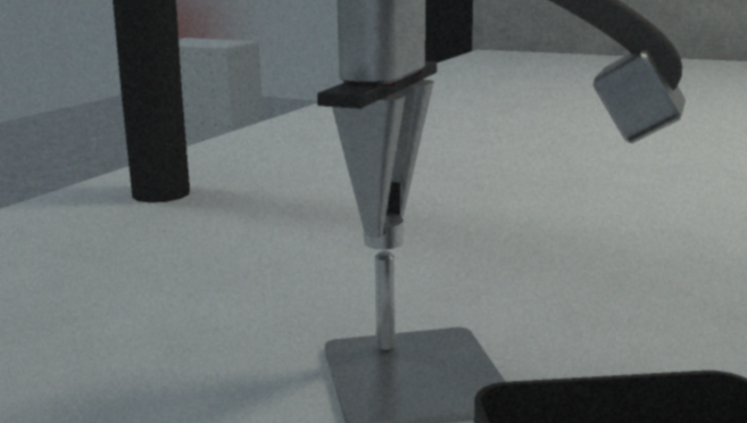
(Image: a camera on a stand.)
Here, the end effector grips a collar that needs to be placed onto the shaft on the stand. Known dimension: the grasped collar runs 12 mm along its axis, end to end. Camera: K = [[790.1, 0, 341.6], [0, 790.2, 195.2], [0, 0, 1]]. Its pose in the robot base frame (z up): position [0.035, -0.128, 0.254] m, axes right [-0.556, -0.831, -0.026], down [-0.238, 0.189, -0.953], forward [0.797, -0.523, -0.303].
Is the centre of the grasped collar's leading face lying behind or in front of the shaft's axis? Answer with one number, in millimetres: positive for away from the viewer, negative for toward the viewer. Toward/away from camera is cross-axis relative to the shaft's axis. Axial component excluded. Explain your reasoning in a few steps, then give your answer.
Bottom at (383, 242), shaft at (384, 253)
Gap along the axis ≈ 6.2 mm
Pushed straight on, it lands at (383, 253)
Its miss has a component of 0.5 px toward the viewer
Scale that way ≈ 0.73 px/mm
Offset = 0.5 / 0.73 = 0.7 mm
Answer: -0.7

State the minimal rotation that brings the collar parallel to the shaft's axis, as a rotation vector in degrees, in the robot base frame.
[1, 2, 0]

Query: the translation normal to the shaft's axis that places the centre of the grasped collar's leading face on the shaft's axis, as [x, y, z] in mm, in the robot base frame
[0.2, -0.8, 0.0]

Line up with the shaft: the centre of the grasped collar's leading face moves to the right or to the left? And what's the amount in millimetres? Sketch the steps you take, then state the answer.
Bottom at (383, 242), shaft at (384, 253)
Gap along the axis ≈ 6.2 mm
Pushed straight on, it lands at (383, 253)
Its miss has a component of 1.0 px to the left
Scale that way ≈ 1.96 px/mm
Offset = 1.0 / 1.96 = 0.5 mm
Answer: Right, 0.5 mm

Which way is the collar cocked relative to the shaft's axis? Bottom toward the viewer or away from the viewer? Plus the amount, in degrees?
Away, 2°

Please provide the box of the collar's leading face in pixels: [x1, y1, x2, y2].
[363, 234, 403, 250]

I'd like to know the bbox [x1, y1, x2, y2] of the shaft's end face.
[378, 250, 390, 255]

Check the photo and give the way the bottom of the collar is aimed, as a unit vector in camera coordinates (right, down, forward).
[0.02, 0.94, 0.33]
